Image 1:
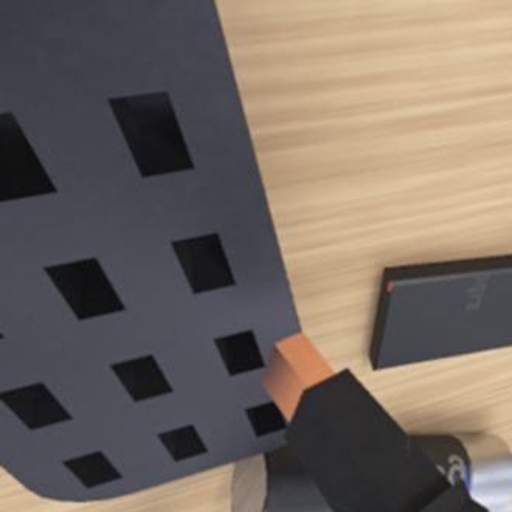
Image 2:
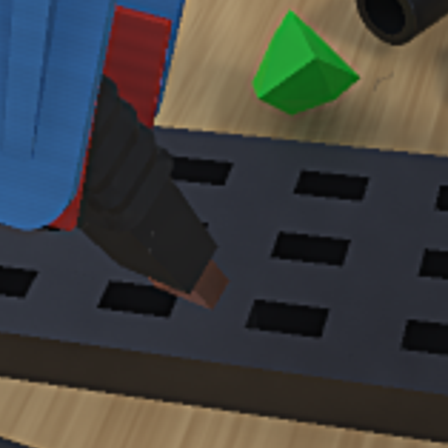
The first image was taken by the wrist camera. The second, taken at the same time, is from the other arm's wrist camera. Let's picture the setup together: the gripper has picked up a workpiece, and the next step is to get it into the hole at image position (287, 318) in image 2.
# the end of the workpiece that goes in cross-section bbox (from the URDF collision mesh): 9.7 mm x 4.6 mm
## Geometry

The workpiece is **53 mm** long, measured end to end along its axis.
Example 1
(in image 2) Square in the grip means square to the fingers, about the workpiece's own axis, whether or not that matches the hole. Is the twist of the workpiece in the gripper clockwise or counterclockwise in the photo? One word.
clockwise
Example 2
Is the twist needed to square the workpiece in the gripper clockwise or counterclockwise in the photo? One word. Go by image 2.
counterclockwise
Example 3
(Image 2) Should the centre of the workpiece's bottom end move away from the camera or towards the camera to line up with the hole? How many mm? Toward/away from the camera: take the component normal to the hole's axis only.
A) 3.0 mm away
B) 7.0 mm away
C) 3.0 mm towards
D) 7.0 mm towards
A
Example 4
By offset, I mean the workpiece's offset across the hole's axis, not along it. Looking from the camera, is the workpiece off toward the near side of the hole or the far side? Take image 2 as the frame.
Near side
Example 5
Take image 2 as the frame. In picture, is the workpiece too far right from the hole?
No
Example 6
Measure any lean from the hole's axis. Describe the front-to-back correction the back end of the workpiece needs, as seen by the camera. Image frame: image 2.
Leaning away from the camera
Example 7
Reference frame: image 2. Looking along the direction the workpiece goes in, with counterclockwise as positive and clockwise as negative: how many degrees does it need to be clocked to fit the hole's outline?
20.6°
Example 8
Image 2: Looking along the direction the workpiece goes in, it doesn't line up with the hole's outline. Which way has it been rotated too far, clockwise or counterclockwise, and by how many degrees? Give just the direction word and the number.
clockwise 20.6
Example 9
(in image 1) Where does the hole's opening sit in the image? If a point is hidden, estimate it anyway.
(205, 264)
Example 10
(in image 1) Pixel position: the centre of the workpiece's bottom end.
(280, 356)
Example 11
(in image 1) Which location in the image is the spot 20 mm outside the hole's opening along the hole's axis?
(217, 380)
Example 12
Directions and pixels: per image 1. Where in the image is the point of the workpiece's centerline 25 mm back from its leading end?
(385, 493)
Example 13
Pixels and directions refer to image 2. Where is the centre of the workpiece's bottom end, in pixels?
(193, 285)
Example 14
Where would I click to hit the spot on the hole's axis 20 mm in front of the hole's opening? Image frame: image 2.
(279, 211)
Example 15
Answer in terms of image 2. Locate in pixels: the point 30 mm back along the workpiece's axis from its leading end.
(97, 176)
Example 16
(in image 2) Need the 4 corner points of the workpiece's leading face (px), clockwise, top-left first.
(175, 260), (228, 282), (212, 310), (158, 287)
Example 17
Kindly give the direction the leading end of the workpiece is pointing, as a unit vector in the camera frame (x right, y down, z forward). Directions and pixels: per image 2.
[0.34, 0.46, 0.82]
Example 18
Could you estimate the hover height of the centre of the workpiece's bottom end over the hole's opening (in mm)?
11.2 mm
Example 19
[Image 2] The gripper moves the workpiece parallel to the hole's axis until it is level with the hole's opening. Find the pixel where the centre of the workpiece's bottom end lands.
(201, 342)
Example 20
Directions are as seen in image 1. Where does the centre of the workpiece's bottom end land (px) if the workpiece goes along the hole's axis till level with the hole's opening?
(270, 300)
